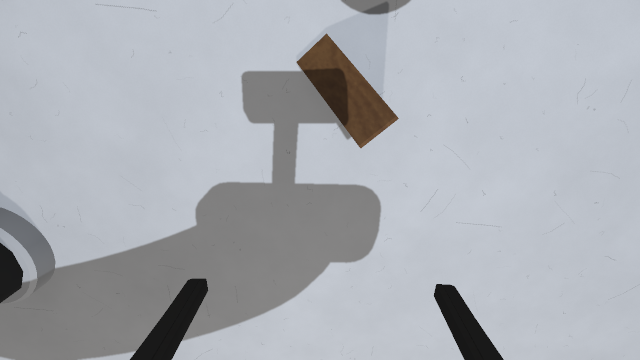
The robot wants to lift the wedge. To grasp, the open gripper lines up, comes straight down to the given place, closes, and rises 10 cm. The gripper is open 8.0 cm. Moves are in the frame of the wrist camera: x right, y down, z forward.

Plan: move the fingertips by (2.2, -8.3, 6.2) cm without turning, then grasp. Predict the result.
It slips out as the fingers close.

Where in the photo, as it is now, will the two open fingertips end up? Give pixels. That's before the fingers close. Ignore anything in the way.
(288, 99) and (427, 102)
